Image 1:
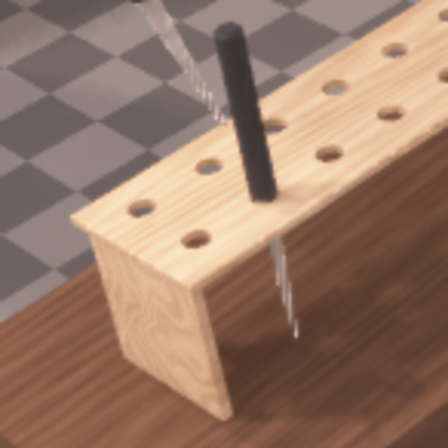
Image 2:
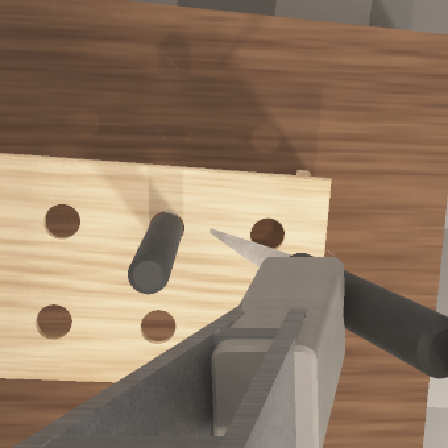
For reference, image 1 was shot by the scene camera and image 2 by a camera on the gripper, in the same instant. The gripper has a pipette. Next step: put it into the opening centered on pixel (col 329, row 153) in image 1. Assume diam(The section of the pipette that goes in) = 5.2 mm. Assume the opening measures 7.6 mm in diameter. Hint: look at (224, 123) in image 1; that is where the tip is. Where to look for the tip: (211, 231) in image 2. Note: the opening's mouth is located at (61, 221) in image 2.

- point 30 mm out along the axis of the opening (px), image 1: (309, 53)
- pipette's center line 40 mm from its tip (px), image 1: (153, 10)
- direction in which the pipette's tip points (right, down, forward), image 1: [0.32, 0.62, 0.72]
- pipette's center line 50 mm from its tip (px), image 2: (307, 279)
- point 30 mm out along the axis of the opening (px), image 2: (36, 247)
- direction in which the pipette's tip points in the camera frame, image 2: [-0.49, -0.06, 0.87]
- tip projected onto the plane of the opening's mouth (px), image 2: (215, 208)
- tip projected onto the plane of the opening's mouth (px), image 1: (247, 222)
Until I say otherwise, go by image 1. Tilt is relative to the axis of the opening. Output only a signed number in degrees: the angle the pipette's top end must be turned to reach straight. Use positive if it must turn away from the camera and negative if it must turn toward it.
11.9
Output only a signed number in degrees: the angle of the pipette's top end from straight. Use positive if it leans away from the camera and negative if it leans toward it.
-11.9
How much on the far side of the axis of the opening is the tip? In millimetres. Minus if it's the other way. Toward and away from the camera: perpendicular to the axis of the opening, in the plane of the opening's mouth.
-22.1
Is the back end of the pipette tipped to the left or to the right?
left
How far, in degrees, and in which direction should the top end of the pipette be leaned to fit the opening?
13.6° to the right
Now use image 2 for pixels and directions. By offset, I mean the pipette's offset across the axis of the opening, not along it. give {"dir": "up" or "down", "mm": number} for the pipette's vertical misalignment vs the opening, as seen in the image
{"dir": "up", "mm": 1.8}
